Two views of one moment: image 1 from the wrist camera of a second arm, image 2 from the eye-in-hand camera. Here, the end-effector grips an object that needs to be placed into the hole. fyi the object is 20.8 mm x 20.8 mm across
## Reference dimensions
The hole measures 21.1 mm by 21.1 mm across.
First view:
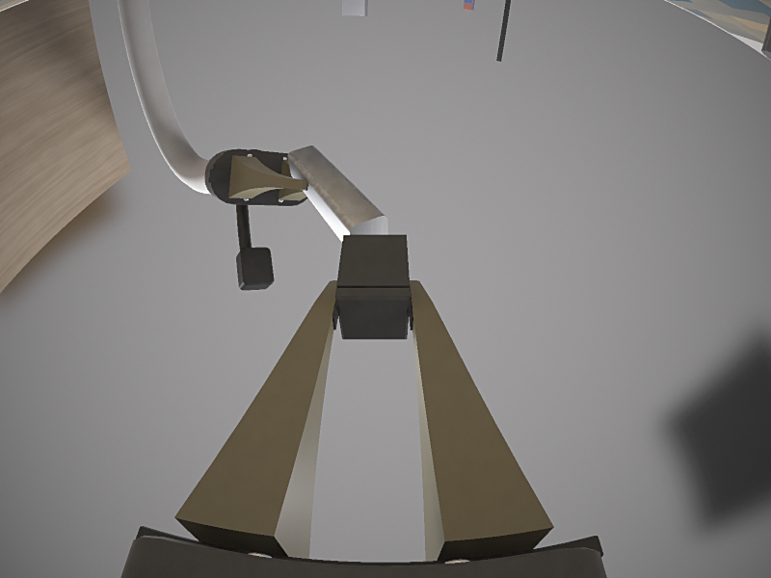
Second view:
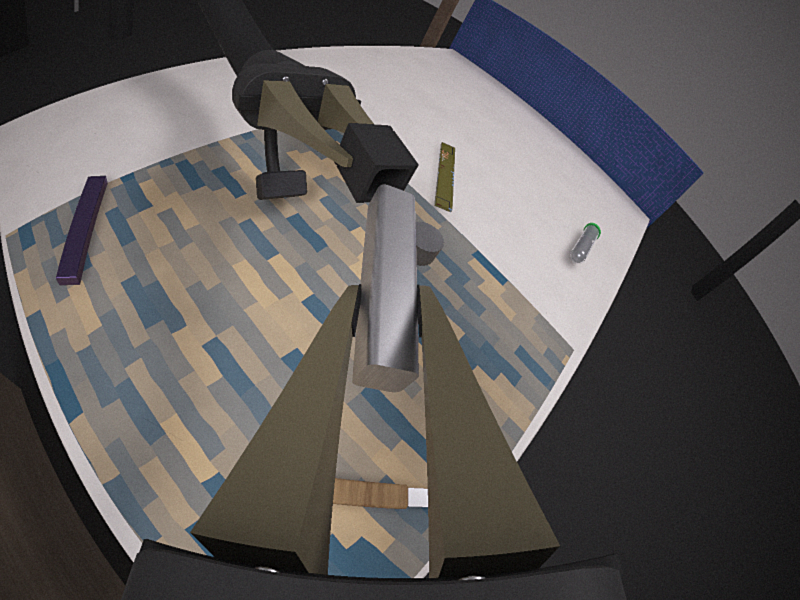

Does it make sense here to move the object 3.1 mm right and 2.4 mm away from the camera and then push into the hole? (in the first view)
Not yet. Swing the object's rear end 29.4° right and 2.7° towards the camera, pivoting on its tip. Then make that move, and slide it straight in.

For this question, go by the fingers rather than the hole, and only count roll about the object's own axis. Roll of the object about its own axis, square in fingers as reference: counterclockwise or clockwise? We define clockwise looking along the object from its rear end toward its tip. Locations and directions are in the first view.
Clockwise
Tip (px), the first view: (369, 237)
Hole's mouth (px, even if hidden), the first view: (375, 257)
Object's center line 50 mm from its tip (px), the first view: (330, 192)
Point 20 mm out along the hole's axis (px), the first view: (376, 231)
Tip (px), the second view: (391, 203)
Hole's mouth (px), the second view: (387, 184)
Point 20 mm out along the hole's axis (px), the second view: (404, 210)
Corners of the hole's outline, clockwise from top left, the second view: (378, 170), (411, 170), (396, 196), (364, 198)
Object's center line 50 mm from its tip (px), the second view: (388, 275)
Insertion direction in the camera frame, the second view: [-0.44, -0.83, 0.35]
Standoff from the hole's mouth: 12.0 mm
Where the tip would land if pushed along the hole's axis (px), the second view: (381, 187)
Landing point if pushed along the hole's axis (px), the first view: (369, 253)

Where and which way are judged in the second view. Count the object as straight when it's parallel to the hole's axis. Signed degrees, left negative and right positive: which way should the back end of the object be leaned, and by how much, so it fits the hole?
+20.1°
